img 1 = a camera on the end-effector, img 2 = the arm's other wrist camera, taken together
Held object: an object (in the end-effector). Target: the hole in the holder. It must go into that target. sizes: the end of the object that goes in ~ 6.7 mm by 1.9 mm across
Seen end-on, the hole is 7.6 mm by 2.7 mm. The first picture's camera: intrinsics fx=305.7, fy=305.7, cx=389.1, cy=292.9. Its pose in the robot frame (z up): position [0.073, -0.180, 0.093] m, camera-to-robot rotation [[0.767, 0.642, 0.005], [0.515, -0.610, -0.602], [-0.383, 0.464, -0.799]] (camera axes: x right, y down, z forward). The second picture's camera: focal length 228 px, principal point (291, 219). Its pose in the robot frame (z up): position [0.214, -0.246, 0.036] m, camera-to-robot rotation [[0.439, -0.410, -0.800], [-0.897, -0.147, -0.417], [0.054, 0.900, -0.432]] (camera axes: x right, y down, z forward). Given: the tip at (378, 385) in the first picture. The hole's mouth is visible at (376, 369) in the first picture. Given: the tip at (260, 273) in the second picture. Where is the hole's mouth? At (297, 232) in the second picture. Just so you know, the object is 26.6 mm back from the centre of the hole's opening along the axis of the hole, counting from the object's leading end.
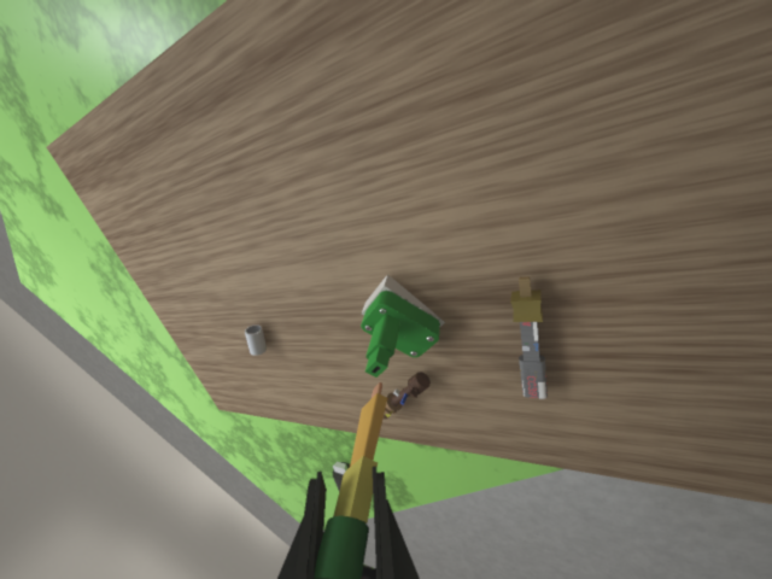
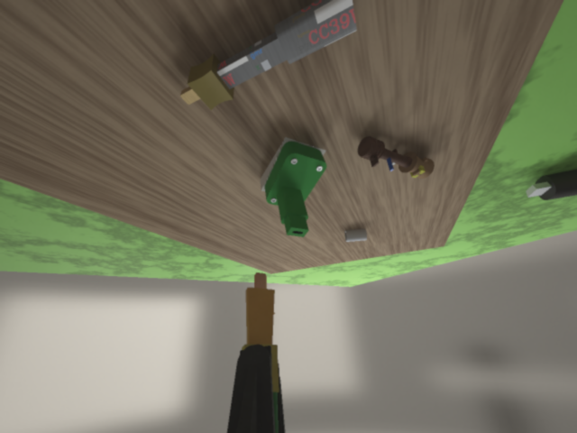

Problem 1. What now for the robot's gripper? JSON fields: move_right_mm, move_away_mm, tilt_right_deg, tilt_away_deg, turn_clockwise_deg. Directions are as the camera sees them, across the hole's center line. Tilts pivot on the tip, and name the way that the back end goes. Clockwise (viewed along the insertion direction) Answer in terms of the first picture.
{"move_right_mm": -2.9, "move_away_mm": 25.7, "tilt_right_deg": -1, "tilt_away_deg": 5, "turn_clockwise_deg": 2}
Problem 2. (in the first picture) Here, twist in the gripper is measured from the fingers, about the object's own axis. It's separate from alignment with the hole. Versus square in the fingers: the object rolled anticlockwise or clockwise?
clockwise
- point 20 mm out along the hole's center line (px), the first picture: (368, 401)
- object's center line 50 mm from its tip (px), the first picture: (349, 517)
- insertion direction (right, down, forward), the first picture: [0.17, -0.61, 0.77]
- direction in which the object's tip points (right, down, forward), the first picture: [0.14, -0.55, 0.83]
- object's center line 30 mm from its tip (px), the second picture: (259, 333)
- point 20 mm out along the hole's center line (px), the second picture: (304, 259)
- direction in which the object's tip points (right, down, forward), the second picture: [-0.07, -0.76, 0.65]
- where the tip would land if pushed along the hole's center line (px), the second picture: (257, 234)
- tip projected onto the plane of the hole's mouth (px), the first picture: (388, 340)
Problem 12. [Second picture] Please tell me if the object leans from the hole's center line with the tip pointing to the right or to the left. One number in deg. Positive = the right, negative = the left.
5
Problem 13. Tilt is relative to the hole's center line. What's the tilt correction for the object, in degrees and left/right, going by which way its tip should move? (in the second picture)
5° left
